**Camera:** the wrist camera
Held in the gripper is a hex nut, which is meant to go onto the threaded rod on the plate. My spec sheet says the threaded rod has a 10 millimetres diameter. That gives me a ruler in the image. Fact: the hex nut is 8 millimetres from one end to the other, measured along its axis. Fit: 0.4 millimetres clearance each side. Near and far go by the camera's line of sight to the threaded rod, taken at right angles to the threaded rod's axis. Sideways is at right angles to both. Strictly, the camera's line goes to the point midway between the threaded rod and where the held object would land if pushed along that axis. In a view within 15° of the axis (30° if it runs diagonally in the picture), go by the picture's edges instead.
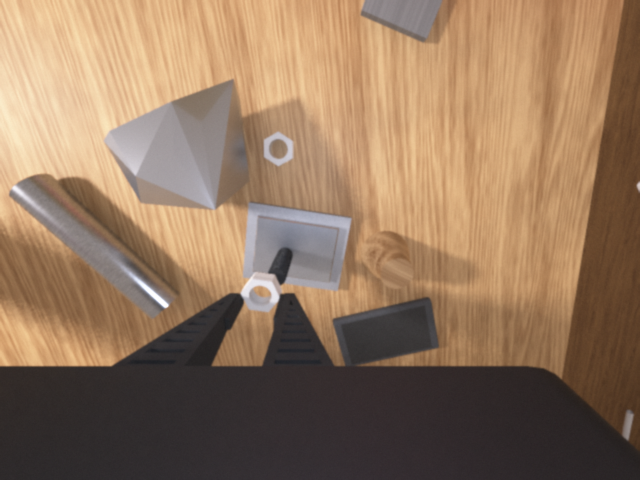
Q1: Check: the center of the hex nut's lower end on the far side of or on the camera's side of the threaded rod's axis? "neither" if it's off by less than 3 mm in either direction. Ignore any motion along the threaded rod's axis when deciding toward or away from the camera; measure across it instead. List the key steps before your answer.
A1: Leading end at (263,287), threaded rod at (276,277)
Gap along the axis ≈ 2.3 mm
Pushed straight on, it lands at (264,285)
Its miss has a component of 11.3 px away from the camera
Scale that way ≈ 1.81 px/mm
Offset = 11.3 / 1.81 = 6.2 mm
Answer: Far side

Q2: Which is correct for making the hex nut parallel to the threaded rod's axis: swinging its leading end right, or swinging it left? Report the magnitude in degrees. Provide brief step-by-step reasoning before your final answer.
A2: Leading end at (263,287)
10 mm back along its center line: (259,297)
If it were straight, that would be at (259,297)
The difference has a component of 0.3 px right
At about 2.18 px/mm, that's 0.3 / 2.18 = 0.1 mm
Its rear end leans asin(0.1 / 10) = 1° that way, so its leading end points left
Answer: Right, 1°
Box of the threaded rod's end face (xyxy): [266, 269, 285, 286]
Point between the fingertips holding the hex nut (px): (262,298)
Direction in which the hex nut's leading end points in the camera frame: [0.00, -0.29, 0.96]
